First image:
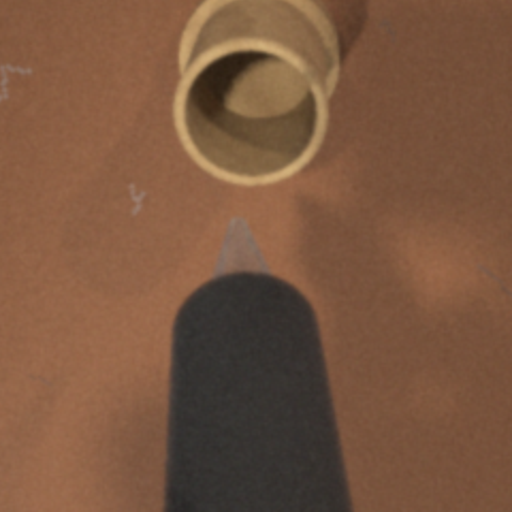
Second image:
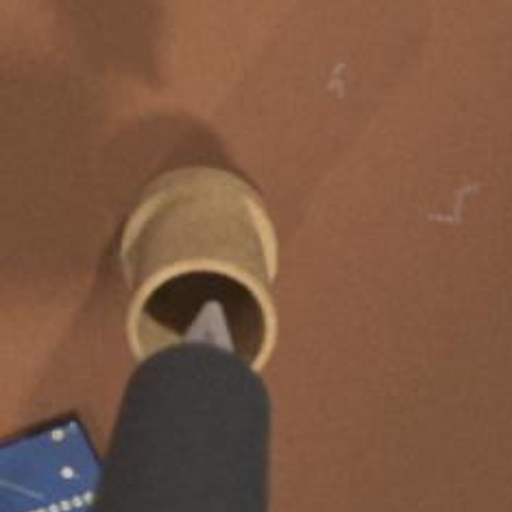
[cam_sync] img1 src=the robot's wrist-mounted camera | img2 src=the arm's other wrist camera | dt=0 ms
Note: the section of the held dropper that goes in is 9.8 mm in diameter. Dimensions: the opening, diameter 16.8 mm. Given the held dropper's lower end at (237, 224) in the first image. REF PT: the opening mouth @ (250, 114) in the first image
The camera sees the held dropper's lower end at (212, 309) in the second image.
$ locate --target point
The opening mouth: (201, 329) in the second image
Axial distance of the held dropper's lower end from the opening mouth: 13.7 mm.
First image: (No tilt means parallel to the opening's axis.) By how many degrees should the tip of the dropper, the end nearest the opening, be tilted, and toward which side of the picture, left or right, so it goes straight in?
5° to the right
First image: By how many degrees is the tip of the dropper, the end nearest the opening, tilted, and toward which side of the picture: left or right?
5° to the left
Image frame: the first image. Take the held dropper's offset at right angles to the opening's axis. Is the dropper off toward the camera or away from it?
away
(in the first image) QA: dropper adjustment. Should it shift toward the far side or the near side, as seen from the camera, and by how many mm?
Near side, 9.1 mm
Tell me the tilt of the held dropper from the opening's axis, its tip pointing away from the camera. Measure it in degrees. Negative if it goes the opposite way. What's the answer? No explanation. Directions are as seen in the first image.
-1
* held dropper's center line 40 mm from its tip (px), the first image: (252, 428)
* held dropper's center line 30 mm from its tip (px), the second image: (191, 436)
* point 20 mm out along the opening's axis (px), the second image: (204, 406)
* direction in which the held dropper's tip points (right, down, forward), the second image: [0.11, -0.31, 0.94]
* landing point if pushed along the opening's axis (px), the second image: (210, 264)
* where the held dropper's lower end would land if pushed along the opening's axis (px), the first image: (244, 181)
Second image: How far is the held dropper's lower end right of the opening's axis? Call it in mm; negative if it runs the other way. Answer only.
1.5
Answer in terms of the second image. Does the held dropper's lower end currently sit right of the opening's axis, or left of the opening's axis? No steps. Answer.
right
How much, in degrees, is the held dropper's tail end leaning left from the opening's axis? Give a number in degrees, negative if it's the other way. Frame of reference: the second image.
5
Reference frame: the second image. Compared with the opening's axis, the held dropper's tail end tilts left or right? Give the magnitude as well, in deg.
left, 5 degrees
